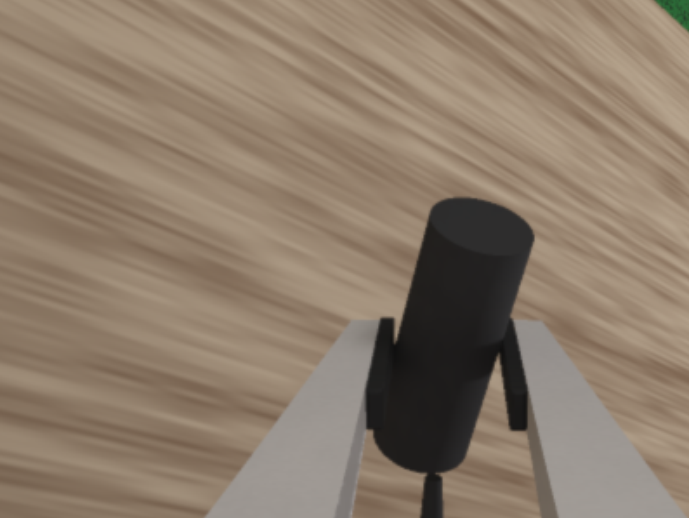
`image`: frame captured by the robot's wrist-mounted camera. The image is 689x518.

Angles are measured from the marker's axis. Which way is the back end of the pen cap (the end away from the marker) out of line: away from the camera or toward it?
Toward it
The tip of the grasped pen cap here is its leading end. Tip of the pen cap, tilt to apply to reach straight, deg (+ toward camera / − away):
19°
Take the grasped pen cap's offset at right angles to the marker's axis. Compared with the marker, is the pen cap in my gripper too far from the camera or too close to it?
It's too far from the camera.
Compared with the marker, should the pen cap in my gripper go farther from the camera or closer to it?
It should go closer to the camera.
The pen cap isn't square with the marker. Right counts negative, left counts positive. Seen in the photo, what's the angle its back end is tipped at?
-11°
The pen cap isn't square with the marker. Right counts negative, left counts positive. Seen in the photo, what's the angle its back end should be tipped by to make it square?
11°
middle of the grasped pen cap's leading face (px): (419, 440)
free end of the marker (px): (433, 477)
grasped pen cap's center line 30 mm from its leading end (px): (482, 225)
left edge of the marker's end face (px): (424, 477)
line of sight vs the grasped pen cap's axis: 50 degrees
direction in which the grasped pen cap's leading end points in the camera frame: [-0.22, 0.86, 0.45]
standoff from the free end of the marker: 4.2 mm
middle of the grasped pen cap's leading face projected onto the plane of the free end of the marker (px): (418, 474)
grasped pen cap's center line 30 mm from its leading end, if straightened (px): (428, 189)
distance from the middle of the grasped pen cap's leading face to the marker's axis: 1.9 mm
